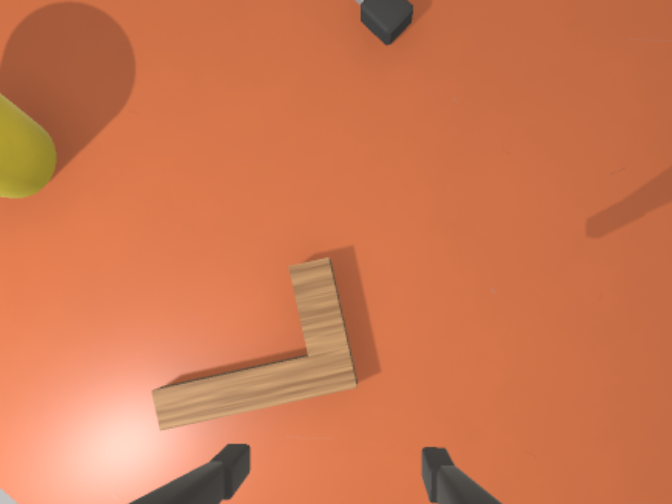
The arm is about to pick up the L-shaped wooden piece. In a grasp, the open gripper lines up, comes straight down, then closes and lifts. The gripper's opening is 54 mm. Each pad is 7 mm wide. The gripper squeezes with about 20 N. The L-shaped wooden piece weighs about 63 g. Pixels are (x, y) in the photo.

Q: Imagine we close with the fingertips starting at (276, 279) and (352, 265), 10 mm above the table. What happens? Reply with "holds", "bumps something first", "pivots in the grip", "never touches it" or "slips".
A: holds
